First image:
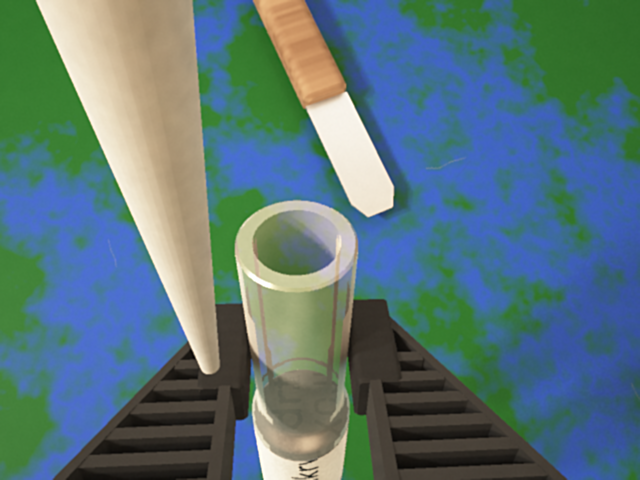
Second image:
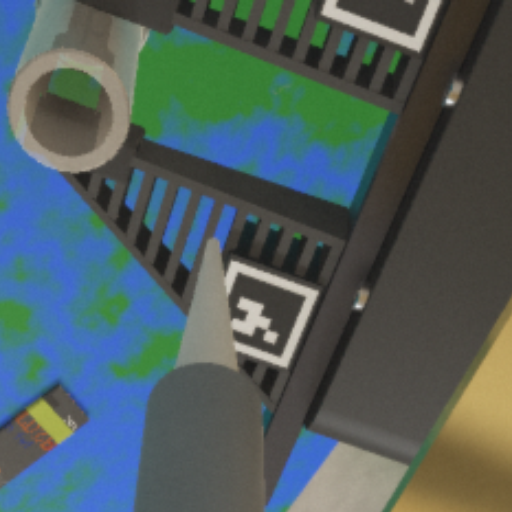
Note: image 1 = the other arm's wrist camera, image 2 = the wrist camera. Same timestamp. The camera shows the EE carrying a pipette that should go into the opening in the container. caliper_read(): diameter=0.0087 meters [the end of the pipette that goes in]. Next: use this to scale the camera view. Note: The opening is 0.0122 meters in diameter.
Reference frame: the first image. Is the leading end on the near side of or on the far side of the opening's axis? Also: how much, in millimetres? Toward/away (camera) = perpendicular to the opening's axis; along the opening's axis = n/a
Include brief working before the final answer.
The first image: leading end at [210, 366], opening at [296, 240]
The second image: leading end at [213, 243], opening at [68, 113]
Let g be the gap along the axis, d the offset away from the first image's camera, and s the offset to the right in the first image
s ≈ -11.1 mm
In the first image it looks -11.6 mm out along the axis: 0.68 g + 0.73 d + 0.08 s = -11.6
In the second image it looks 23.6 mm across the axis (right is positive): -0.99 d - 0.11 s = 23.6
Solving: g = 8.5 mm, d = -22.6 mm
=> near side, 22.6 mm

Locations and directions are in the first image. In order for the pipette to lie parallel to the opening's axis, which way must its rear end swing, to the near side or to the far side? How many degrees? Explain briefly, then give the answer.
If it were straight, the pipette would be seen about 31° from end-on
It's seen about 33° from end-on
Its rear end leans 33 - 31 = 2° to the far side, so its leading end points to the near side
=> near side, 2°

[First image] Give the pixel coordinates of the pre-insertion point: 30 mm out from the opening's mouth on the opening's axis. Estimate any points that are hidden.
[291, 29]

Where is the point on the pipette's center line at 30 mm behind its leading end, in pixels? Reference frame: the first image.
[136, 72]

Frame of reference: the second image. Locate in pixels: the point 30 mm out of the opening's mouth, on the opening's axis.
[47, 201]

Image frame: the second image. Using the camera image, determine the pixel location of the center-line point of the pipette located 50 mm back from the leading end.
[202, 441]

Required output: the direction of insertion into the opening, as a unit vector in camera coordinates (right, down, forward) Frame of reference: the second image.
[-0.01, -0.62, 0.78]

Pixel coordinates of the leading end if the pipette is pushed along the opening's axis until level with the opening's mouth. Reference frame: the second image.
[212, 218]

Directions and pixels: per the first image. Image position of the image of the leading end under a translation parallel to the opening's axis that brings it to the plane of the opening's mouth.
[221, 406]

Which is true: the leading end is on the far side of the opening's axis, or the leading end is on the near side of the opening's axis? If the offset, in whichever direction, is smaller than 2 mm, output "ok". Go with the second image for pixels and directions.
far side

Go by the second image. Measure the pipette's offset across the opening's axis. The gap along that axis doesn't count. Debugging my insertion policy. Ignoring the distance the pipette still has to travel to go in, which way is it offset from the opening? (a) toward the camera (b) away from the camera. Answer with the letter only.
b
